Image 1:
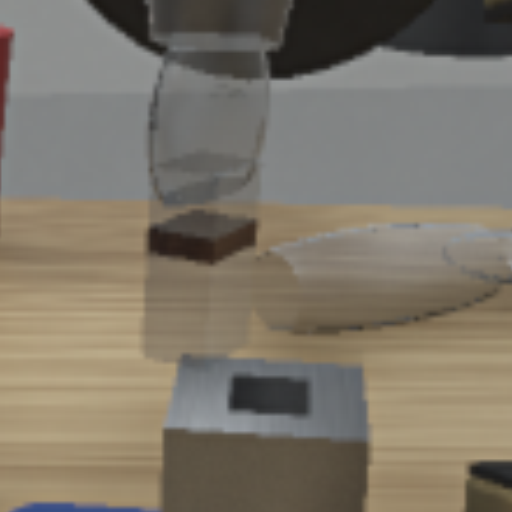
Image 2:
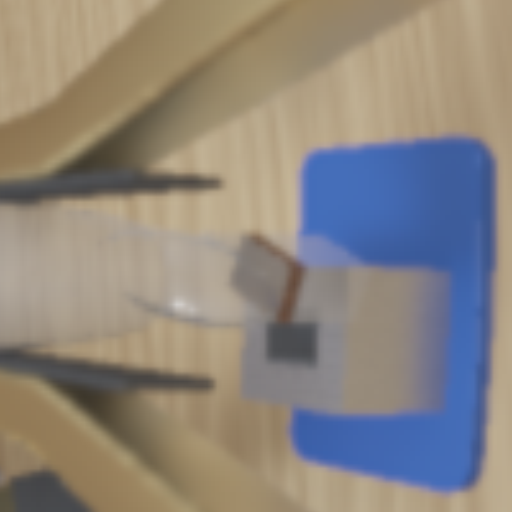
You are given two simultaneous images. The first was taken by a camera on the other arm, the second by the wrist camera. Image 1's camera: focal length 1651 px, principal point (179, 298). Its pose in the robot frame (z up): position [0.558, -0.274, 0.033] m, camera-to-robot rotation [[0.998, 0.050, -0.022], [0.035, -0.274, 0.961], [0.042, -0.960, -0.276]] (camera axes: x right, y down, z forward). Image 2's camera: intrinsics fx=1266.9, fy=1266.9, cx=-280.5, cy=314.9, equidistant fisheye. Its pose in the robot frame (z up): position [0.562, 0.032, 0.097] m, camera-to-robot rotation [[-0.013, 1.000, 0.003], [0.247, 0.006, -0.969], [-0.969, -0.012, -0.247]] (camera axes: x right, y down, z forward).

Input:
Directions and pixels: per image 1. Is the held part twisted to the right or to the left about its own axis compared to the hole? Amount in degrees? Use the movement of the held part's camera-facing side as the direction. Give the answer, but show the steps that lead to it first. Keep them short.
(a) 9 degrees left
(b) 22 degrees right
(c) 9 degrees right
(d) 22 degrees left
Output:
Across its tip, its midline runs from (165, 345) to (225, 358)
Matched to the hole, that would run from (162, 348) to (228, 354)
So it's rolled about 22° to the left
Final answer: d

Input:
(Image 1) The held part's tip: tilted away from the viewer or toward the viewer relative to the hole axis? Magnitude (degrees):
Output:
0 degrees

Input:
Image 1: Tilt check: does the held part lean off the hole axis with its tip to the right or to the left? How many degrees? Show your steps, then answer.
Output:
Tip at (195, 351)
30 mm back along its center line: (213, 83)
If it were straight, that would be at (207, 82)
The difference has a component of 5.5 px to the right
At about 9.42 px/mm, that's 5.5 / 9.42 = 0.6 mm
Its back end leans asin(0.6 / 30) = 1° that way, so its tip points to the left
Final answer: 1 degree left

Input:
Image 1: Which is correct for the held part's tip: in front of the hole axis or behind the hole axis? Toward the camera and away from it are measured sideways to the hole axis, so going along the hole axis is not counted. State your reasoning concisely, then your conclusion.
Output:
Image 1: tip at (195, 351), hole at (269, 394)
Image 2: tip at (340, 277), hole at (291, 335)
Let g be the gap along the axis, d the offset away from image 1's camera, and s the offset to the right in image 1
s ≈ -8.2 mm
In image 1 it looks 4.3 mm out along the axis: 0.94 g + 0.33 d + 0.01 s = 4.3
In image 2 it looks -6.8 mm out along the axis: 0.76 g - 0.64 d + 0.02 s = -6.8
Solving: g = 0.7 mm, d = 11.2 mm
Final answer: behind
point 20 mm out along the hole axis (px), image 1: (280, 208)
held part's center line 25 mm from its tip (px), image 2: (195, 276)
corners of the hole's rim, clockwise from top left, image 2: (267, 304), (319, 308), (316, 368), (265, 362)
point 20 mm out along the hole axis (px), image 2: (180, 335)
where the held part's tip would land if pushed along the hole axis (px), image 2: (344, 277)
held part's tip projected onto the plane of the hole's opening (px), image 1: (195, 357)

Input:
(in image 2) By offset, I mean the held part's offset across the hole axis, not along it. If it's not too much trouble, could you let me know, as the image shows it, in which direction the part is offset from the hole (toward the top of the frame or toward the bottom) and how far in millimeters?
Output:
Toward the top of the frame, 8.2 mm

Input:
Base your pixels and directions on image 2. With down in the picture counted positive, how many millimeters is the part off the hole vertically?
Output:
-8.2 mm

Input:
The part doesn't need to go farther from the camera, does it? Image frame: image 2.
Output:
Yes, it does.

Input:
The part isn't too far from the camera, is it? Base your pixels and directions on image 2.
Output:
No, it isn't.
